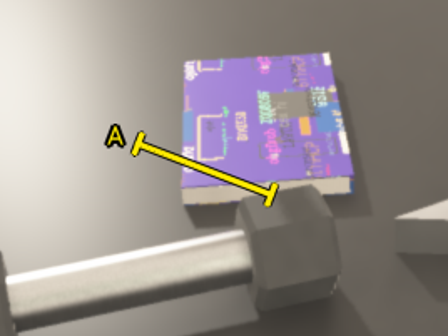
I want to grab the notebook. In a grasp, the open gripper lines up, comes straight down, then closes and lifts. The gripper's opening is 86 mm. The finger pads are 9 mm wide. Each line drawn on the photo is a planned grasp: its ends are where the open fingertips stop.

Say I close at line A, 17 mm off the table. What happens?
The fingers miss it, and close on air.
